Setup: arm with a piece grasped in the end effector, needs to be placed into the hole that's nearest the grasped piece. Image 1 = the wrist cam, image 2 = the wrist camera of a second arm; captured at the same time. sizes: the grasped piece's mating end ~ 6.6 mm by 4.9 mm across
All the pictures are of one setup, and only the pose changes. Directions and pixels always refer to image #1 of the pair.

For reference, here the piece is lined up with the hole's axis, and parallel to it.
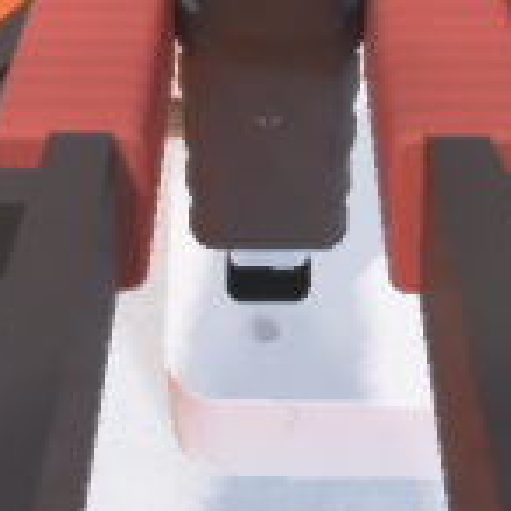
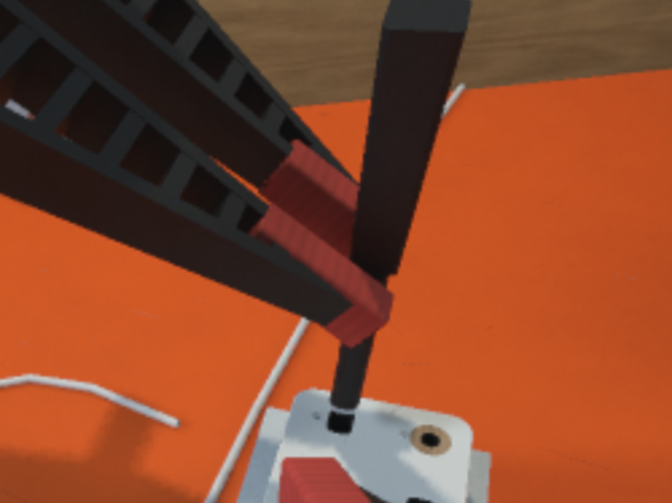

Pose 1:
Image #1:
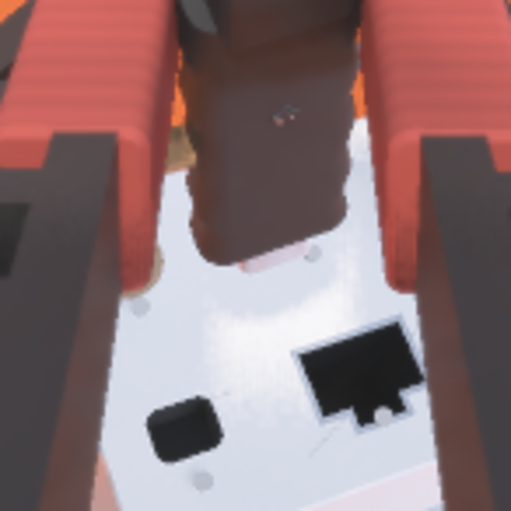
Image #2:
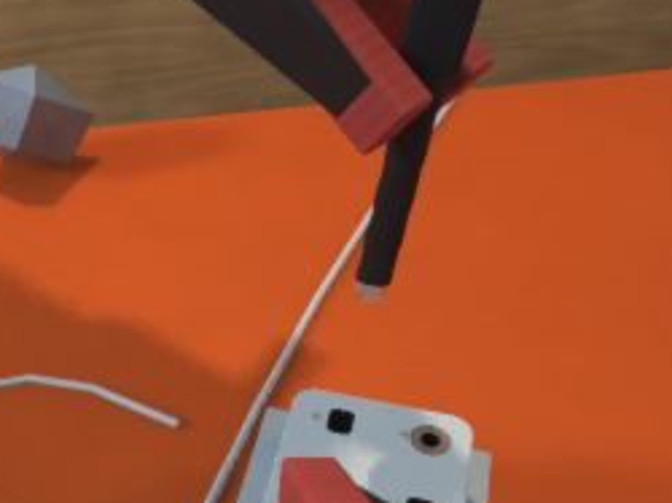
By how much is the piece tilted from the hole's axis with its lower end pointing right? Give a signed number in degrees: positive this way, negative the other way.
7

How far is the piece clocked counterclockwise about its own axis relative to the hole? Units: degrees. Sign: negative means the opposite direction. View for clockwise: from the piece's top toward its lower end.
-1

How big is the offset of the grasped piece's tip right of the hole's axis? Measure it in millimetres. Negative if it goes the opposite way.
2

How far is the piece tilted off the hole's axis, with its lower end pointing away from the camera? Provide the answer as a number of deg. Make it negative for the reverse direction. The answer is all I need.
3

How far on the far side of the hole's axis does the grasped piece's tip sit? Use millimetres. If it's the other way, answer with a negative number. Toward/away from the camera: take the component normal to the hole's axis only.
2

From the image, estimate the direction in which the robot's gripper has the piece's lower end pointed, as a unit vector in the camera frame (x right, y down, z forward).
[0.01, 0.61, 0.79]

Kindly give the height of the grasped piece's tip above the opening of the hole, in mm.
42
